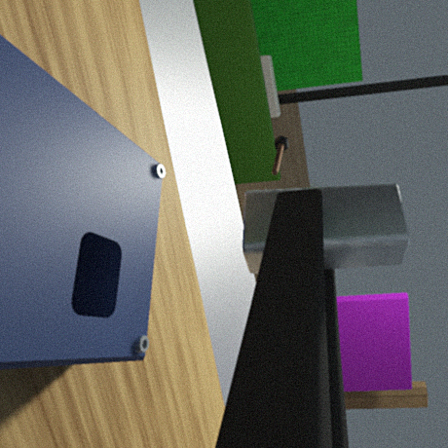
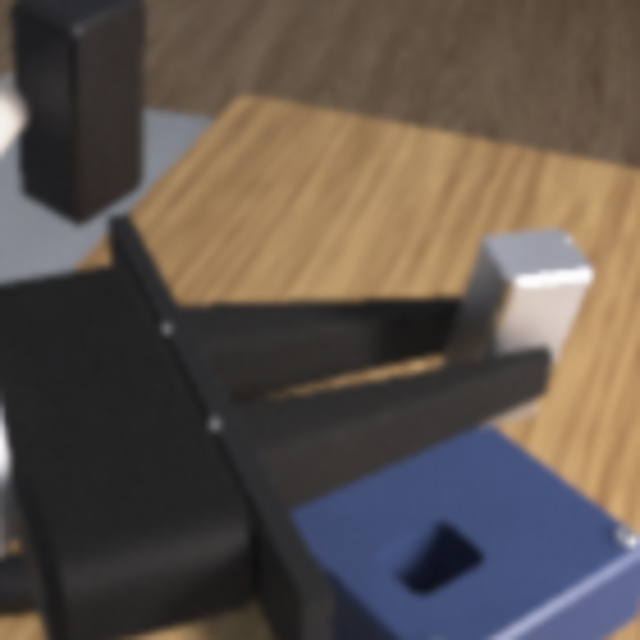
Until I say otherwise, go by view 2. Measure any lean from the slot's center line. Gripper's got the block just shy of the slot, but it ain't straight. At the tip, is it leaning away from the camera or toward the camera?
Away
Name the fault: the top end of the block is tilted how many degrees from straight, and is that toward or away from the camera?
5 degrees toward the camera
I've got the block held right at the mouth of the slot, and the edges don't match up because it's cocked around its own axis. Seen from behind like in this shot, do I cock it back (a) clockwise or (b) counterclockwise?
b
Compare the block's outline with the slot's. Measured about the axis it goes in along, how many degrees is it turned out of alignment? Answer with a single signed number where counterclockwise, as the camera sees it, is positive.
-16 degrees
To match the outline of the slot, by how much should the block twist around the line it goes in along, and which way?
Anticlockwise, 16°.
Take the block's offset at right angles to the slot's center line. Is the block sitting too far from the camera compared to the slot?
Yes
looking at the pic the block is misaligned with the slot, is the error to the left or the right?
to the right
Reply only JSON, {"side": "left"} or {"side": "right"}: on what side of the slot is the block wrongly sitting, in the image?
{"side": "right"}
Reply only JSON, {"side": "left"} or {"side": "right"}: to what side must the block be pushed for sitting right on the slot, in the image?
{"side": "left"}
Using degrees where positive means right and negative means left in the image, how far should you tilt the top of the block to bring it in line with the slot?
-9°
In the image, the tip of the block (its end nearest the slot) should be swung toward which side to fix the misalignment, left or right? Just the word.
right
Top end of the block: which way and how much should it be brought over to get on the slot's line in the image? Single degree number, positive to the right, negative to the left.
-9°
